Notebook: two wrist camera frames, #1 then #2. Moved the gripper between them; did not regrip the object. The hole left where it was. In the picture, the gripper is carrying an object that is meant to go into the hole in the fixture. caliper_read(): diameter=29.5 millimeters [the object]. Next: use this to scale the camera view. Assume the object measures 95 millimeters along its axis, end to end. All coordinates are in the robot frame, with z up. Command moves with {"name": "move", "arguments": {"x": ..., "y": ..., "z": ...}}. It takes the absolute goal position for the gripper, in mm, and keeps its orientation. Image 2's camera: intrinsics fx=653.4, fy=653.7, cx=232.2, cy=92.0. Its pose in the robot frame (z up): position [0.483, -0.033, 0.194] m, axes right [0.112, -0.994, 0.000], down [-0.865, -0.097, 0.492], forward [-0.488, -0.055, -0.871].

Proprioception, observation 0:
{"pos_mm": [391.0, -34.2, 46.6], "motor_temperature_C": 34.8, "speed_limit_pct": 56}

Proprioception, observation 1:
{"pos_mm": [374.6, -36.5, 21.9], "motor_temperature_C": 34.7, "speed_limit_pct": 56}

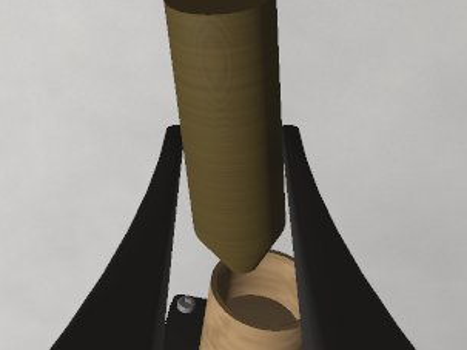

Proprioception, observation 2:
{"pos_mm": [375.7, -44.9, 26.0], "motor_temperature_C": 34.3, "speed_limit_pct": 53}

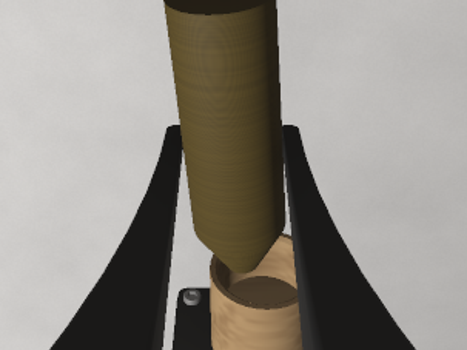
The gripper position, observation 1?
[374.6, -36.5, 21.9]

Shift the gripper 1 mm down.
{"name": "move", "arguments": {"x": 375.7, "y": -44.9, "z": 25.0}}
